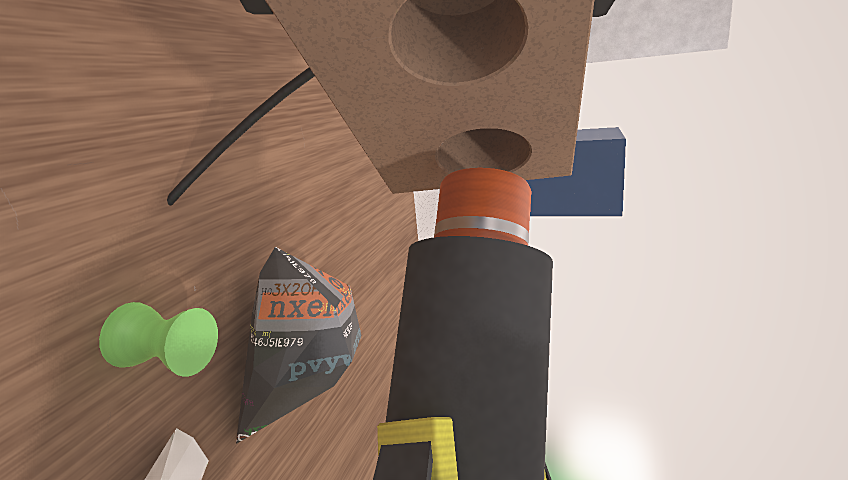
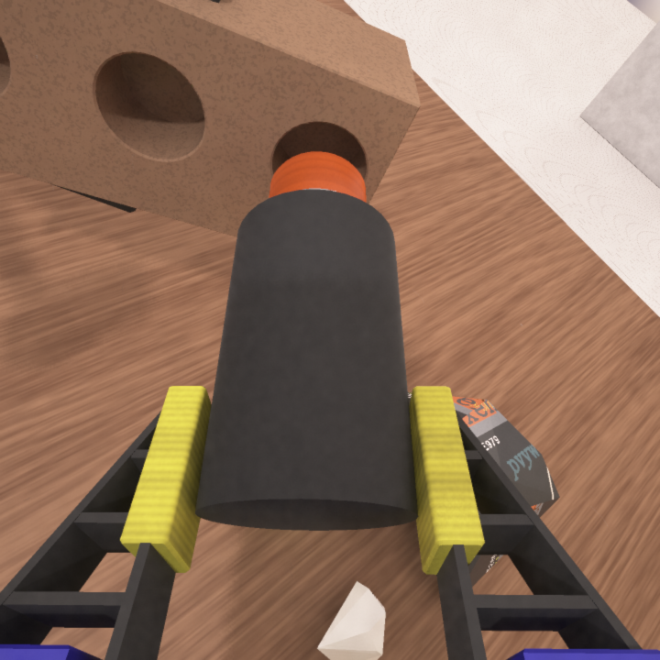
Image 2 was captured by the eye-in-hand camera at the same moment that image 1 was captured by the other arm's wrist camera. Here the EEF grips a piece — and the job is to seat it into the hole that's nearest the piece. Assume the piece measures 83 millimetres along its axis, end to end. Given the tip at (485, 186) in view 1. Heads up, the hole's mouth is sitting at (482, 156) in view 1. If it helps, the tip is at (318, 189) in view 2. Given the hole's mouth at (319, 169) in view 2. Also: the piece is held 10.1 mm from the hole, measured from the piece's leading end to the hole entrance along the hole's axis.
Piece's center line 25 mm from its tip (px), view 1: (477, 271)
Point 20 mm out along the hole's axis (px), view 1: (485, 218)
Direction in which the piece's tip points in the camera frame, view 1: [0.12, -0.95, 0.29]
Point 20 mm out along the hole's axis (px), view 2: (317, 213)
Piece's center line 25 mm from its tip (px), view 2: (315, 262)
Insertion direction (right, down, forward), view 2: [0.01, -0.78, 0.62]
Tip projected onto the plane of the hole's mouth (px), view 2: (319, 168)
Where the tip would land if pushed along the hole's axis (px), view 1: (483, 155)

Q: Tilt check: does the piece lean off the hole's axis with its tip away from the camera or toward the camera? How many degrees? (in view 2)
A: 8 degrees toward
